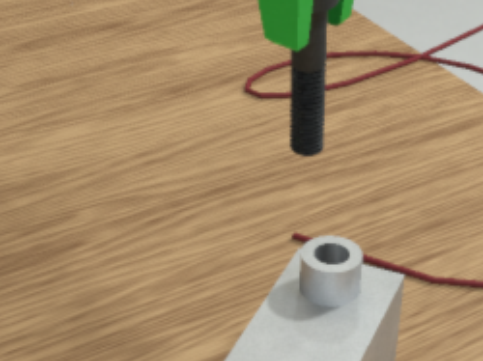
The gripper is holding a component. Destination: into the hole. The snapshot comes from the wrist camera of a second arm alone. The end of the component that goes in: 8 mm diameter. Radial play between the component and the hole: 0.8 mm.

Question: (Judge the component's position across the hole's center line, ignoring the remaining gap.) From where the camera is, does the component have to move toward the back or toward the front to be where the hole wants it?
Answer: back

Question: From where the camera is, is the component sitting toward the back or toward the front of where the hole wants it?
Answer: front

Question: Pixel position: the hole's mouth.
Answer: x=331, y=253

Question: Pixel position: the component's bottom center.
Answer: x=306, y=148

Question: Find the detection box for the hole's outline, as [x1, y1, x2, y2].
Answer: [313, 243, 349, 264]

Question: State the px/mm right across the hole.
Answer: 3.8

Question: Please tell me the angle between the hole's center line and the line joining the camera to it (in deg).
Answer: 54

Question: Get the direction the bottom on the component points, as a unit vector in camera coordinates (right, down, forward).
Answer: [-0.05, 0.76, 0.64]

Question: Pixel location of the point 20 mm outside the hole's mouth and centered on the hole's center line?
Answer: x=335, y=189

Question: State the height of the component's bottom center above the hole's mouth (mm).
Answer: 39

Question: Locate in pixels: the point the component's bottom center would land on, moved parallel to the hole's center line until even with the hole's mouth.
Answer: x=301, y=279

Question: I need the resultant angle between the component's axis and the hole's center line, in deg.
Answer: 1
